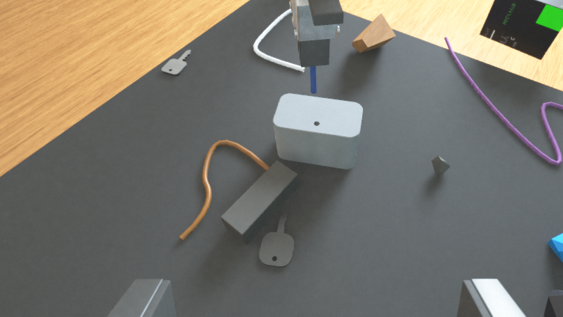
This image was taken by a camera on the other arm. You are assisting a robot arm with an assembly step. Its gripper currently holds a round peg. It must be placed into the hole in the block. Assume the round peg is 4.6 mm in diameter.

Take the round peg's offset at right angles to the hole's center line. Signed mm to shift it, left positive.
-2 mm
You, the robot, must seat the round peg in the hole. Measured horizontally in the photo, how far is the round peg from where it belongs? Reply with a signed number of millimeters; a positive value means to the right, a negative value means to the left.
-2 mm
